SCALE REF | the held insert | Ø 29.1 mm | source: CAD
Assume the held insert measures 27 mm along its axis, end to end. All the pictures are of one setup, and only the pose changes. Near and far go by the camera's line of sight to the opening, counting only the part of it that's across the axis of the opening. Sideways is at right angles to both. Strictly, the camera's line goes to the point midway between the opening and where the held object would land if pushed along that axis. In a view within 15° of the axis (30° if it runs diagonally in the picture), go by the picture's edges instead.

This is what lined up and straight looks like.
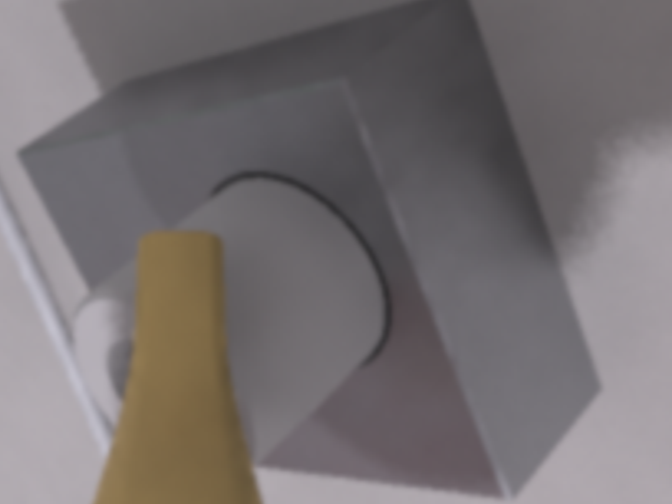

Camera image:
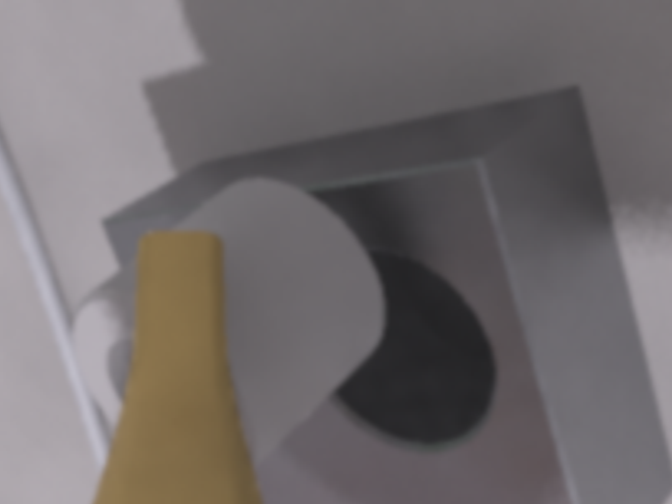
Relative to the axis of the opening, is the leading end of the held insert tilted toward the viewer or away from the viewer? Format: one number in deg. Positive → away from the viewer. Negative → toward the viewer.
-6
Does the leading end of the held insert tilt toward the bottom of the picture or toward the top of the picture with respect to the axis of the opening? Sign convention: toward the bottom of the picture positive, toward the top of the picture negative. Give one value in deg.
-4
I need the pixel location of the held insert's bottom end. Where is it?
(291, 276)
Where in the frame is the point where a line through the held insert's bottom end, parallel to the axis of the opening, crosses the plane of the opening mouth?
(312, 261)

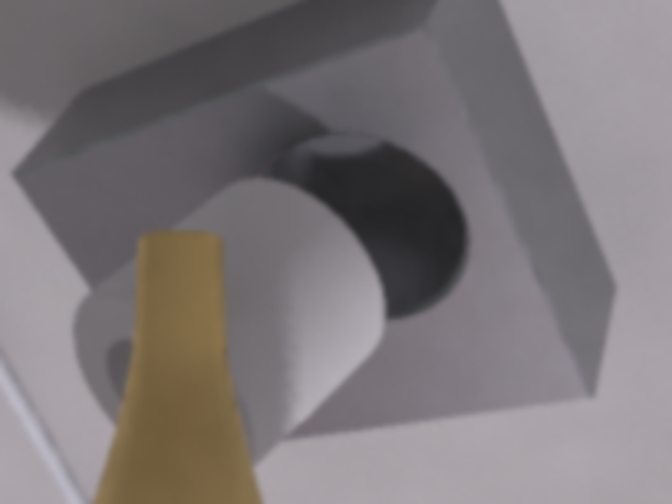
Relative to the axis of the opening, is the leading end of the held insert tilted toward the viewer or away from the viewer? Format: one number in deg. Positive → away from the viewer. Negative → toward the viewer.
-7
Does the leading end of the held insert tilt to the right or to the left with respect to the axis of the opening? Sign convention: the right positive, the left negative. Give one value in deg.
17
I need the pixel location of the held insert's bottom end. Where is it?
(291, 276)
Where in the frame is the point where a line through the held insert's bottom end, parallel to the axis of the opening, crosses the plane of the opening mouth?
(314, 231)

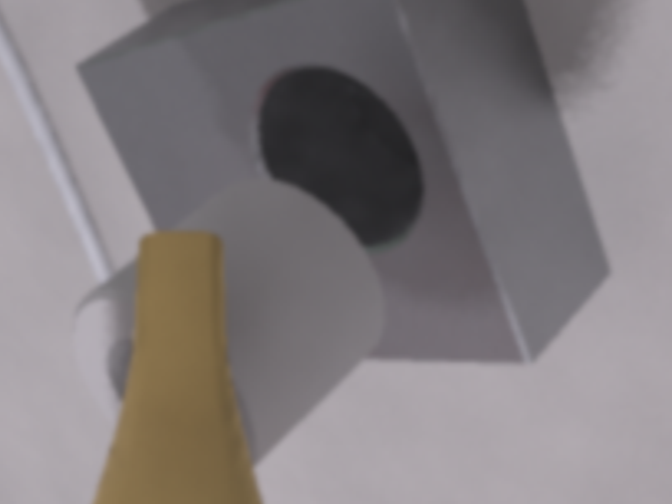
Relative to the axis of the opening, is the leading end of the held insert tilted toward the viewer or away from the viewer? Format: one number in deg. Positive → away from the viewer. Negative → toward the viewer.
0
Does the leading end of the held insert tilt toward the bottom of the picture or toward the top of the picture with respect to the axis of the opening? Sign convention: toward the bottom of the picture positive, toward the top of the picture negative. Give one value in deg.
0
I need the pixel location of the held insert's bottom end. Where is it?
(291, 276)
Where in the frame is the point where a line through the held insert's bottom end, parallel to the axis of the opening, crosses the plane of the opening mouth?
(390, 189)

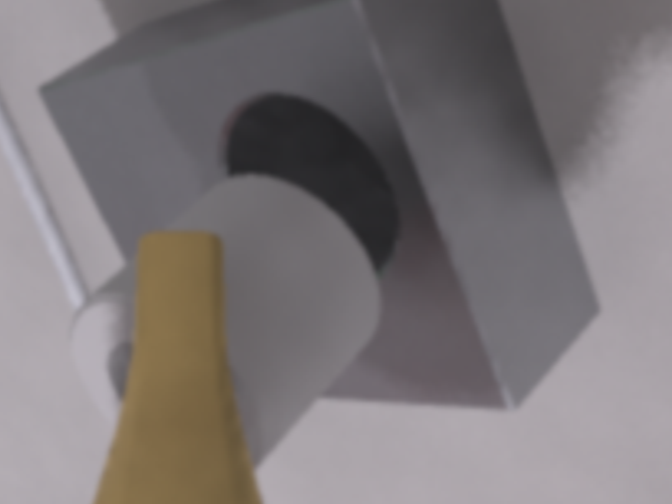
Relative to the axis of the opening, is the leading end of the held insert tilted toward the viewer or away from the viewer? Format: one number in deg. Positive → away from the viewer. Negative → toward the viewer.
2
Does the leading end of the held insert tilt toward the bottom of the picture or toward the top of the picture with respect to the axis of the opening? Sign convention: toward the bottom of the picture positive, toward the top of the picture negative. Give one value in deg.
-3
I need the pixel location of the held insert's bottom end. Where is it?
(284, 271)
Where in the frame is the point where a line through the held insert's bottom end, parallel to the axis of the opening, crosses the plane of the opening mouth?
(334, 227)

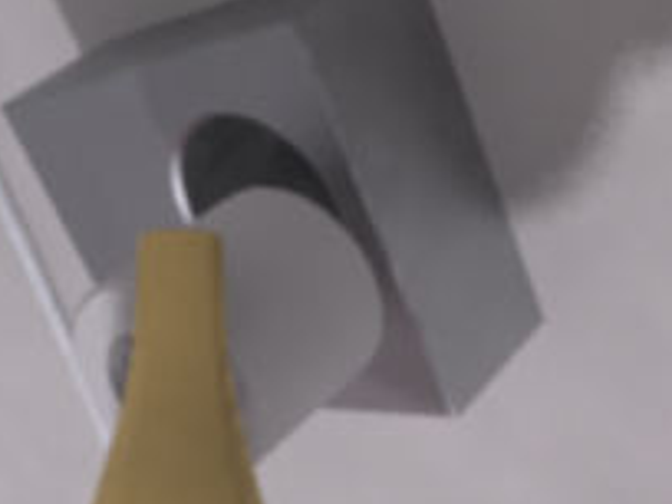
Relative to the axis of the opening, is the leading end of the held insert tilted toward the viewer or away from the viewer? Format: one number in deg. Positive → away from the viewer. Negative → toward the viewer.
5
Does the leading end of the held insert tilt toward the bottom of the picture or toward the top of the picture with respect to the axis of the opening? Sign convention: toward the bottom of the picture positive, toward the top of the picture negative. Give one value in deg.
3
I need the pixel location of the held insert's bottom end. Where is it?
(289, 288)
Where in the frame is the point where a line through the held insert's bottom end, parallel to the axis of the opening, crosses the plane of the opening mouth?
(331, 251)

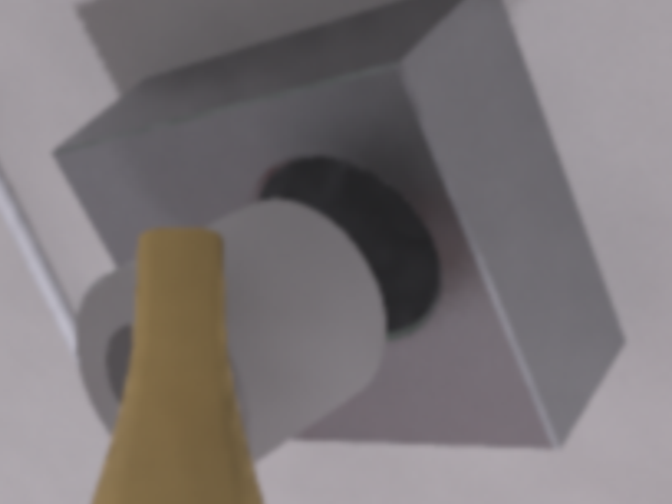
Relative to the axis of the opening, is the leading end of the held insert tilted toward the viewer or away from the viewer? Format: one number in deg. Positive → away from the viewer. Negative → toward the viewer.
6
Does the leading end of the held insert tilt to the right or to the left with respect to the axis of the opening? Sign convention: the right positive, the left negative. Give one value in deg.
13
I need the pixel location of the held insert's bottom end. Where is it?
(295, 304)
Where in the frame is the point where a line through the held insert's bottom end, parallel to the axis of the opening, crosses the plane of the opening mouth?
(341, 253)
